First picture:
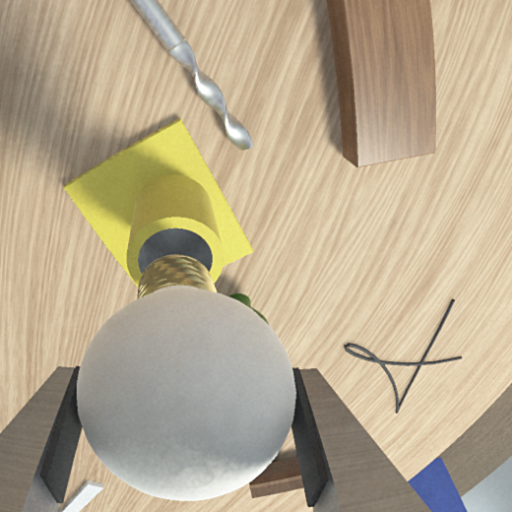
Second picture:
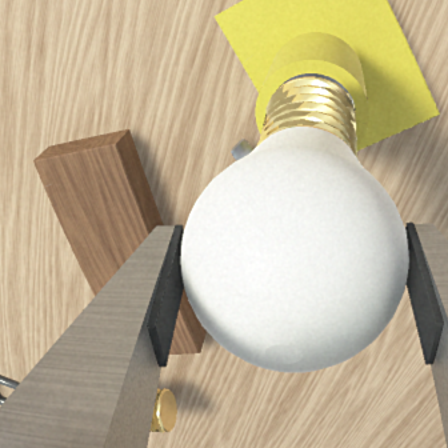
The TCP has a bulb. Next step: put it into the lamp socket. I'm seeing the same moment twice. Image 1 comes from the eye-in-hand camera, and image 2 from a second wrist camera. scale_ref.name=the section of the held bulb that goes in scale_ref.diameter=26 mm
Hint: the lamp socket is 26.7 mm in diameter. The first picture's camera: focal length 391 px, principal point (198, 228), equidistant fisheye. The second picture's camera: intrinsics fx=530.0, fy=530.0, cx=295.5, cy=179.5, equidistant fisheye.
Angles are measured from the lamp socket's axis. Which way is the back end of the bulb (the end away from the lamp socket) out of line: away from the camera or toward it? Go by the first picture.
Toward it
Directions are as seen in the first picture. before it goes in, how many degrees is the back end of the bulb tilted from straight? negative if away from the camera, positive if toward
+12°
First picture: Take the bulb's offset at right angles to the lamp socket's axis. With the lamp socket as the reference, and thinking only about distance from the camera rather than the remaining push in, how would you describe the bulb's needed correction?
Closer to the camera
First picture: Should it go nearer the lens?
Yes
